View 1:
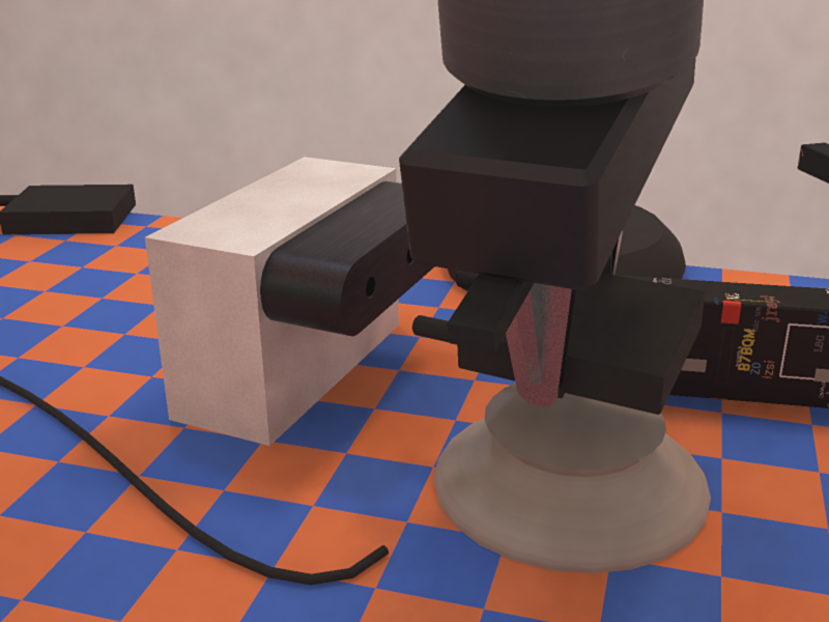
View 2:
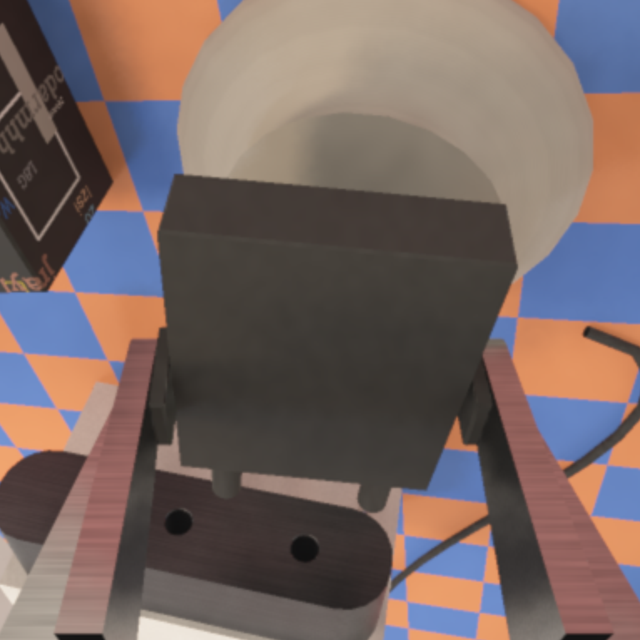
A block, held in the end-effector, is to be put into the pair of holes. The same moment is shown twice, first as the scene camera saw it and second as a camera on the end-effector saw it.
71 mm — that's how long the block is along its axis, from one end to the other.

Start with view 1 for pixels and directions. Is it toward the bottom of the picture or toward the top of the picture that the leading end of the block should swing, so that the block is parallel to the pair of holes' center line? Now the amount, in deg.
Down, 1 degree
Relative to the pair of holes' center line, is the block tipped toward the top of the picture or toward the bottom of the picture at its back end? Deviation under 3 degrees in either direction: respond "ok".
ok
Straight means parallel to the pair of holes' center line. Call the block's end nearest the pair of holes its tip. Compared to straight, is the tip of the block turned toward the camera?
No
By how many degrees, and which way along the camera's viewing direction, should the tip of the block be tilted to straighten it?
3° toward the camera
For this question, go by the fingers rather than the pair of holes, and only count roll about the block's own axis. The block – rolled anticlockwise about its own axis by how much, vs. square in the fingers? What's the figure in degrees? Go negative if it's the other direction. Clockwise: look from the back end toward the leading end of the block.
-5
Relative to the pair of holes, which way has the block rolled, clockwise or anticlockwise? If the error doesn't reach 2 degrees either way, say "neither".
Anticlockwise
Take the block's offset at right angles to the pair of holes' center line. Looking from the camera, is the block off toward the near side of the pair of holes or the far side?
Near side
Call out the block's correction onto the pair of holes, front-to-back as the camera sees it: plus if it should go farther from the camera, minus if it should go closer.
+10 mm
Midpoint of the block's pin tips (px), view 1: (438, 299)
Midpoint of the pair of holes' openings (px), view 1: (391, 270)
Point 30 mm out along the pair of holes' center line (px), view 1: (483, 285)
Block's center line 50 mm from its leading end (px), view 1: (606, 334)
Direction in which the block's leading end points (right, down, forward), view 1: [-0.89, -0.19, 0.42]
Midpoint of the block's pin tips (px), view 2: (298, 493)
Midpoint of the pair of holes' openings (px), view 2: (240, 534)
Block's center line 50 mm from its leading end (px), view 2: (322, 326)
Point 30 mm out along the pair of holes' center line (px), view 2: (234, 462)
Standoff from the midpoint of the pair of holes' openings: 21 mm
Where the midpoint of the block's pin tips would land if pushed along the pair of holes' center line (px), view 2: (297, 540)
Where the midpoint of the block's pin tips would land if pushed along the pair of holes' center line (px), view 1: (374, 288)
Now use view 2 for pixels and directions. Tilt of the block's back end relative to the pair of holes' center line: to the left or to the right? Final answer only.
Right
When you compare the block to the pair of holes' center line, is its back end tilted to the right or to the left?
Right
